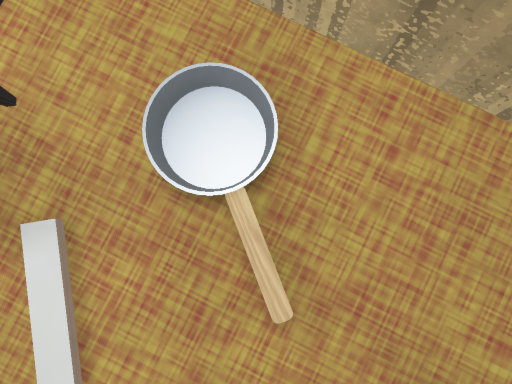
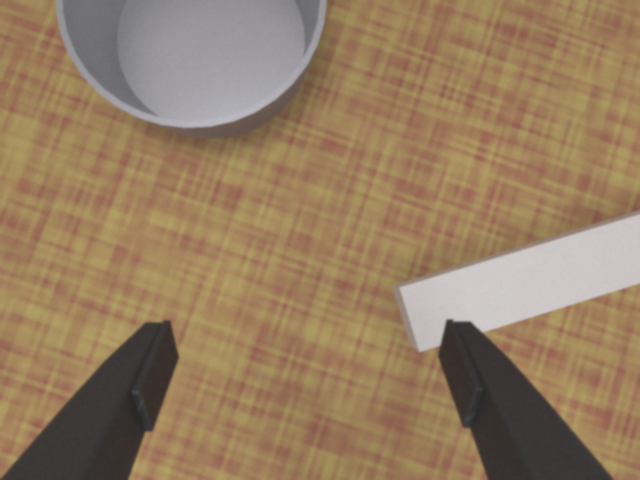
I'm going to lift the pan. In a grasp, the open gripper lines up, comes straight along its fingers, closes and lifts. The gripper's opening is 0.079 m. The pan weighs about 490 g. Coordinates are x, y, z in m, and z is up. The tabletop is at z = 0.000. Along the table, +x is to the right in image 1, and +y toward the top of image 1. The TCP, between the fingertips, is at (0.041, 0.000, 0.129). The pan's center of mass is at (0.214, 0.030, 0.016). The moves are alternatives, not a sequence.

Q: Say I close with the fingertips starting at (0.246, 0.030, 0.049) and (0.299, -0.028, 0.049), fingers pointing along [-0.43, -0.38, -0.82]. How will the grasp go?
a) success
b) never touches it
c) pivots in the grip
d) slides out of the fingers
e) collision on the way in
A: d

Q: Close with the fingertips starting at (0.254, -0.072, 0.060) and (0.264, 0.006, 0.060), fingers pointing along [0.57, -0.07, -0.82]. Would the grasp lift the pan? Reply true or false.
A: false
